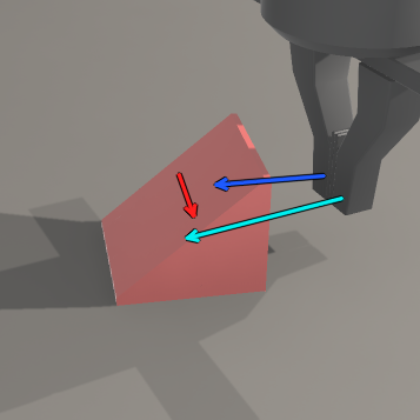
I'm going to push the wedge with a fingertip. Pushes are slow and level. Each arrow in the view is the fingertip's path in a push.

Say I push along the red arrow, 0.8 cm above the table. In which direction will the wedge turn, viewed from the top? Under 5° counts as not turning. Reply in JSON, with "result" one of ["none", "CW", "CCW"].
{"result": "none"}
